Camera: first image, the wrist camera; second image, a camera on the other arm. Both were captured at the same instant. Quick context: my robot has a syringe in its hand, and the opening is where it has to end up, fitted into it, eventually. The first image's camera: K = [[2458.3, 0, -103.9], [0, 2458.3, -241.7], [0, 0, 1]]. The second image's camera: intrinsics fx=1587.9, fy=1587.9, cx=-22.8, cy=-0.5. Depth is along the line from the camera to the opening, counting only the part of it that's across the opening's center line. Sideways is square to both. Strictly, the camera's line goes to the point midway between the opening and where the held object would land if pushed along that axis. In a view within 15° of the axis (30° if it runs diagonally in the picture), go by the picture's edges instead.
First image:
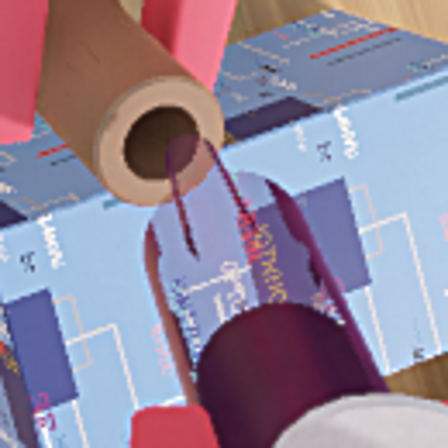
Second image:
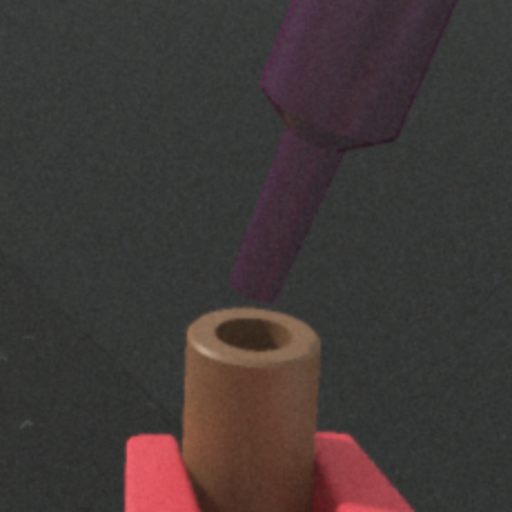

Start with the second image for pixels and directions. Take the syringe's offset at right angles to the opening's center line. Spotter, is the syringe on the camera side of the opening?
Yes
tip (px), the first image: (190, 159)
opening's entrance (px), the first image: (161, 143)
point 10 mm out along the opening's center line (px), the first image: (210, 193)
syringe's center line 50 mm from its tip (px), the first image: (297, 428)
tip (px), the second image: (252, 290)
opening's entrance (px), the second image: (253, 334)
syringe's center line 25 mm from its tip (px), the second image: (349, 57)
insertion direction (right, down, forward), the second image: [0.00, 0.97, 0.23]
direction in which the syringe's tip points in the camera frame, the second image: [-0.31, 0.91, 0.28]
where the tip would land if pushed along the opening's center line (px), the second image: (250, 337)
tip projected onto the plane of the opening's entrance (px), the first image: (167, 135)

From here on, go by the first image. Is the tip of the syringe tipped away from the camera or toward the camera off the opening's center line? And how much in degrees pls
away, 16 degrees
